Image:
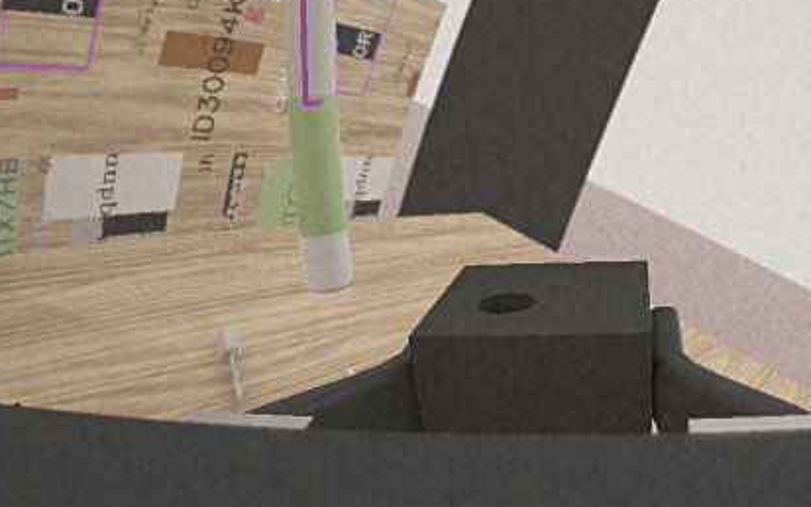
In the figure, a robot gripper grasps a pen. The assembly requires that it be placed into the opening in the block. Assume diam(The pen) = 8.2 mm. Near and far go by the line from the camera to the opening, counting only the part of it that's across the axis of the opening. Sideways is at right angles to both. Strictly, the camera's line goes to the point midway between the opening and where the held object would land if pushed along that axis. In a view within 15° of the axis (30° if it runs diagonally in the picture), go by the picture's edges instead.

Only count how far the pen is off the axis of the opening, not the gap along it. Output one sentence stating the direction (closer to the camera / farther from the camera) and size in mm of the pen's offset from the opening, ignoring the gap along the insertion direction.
The pen is 17 mm farther from the camera.

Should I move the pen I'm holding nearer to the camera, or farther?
I should move it nearer.

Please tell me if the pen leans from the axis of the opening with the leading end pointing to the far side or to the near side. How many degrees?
0°

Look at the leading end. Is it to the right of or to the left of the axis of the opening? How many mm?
Left, 27 mm

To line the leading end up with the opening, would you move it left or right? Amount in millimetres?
Right, 27 mm

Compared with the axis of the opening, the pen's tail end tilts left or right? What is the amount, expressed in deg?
Right, 2°

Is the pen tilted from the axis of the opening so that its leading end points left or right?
Left

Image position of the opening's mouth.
(506, 303)

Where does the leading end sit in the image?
(329, 288)

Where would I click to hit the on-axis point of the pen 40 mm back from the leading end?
(310, 42)

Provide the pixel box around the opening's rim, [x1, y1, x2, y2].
[477, 293, 535, 313]

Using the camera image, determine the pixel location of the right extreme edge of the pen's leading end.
(347, 286)

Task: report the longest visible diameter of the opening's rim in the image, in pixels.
59 px

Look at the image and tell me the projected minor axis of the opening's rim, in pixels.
20 px

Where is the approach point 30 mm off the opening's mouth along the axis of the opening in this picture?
(490, 95)

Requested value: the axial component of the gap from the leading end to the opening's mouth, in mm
1 mm

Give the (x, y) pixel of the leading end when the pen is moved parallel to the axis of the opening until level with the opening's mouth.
(330, 294)
